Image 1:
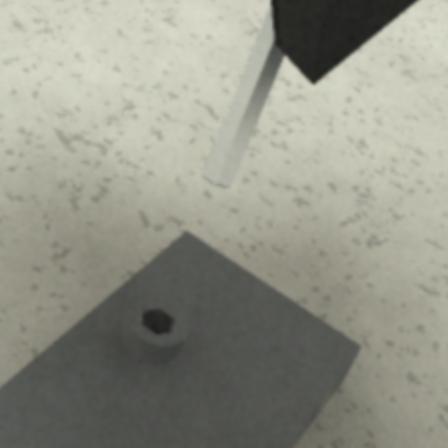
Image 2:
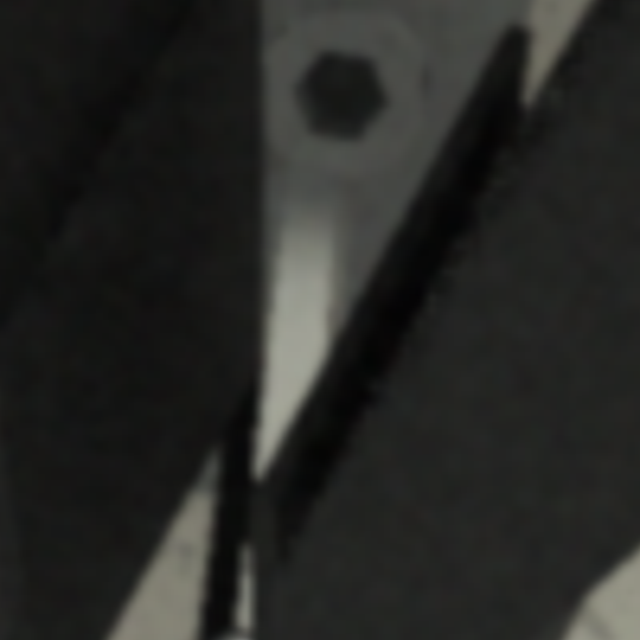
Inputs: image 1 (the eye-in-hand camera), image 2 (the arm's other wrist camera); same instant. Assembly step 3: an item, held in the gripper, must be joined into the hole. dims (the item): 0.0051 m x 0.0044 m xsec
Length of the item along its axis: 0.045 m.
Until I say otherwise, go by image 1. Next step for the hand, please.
Swing the item's rear end 14 degrees toward the camera, pivoting on its leading end. Turn it 10 degrees counterclockwise, as seen from its rear end. Move the item 0.8 mm toward the camera. Then push it straight in.
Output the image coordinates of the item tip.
[216, 179]
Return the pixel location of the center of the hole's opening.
[158, 321]
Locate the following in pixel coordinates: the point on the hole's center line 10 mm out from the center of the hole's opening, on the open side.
[177, 273]
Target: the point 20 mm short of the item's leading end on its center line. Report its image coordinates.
[268, 50]
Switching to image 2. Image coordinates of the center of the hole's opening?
[340, 96]
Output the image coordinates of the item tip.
[301, 203]
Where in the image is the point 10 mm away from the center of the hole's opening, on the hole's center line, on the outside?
[327, 126]
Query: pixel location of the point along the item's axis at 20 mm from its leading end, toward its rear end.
[282, 390]
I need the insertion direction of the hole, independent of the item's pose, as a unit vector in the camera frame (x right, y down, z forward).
[0.12, -0.37, 0.92]
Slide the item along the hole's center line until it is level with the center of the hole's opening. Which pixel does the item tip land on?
[339, 111]
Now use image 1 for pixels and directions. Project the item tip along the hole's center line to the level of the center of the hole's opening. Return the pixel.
[160, 318]
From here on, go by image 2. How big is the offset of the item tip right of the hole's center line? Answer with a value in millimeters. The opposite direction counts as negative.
0.0
